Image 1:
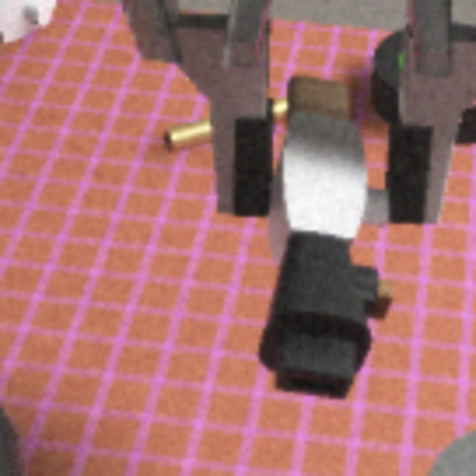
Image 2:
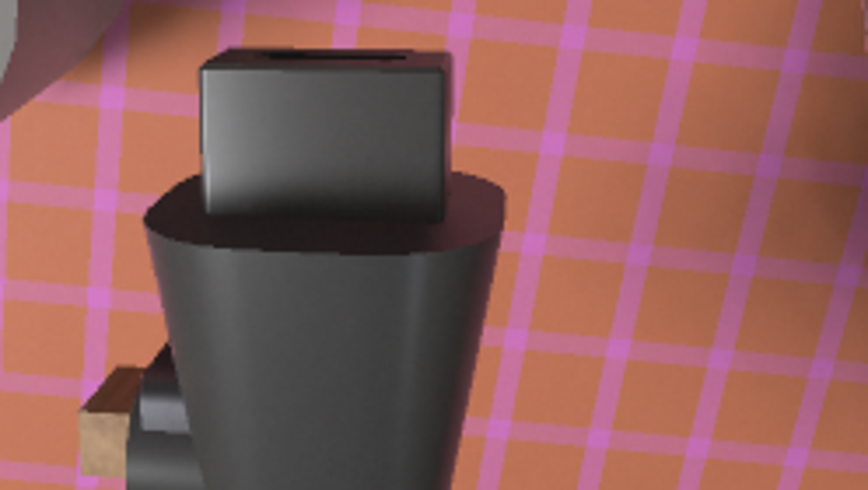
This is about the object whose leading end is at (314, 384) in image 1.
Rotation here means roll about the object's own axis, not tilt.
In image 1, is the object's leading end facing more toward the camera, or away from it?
Toward
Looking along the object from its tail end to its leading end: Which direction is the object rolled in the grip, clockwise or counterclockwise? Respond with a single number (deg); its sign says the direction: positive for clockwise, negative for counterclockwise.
-11
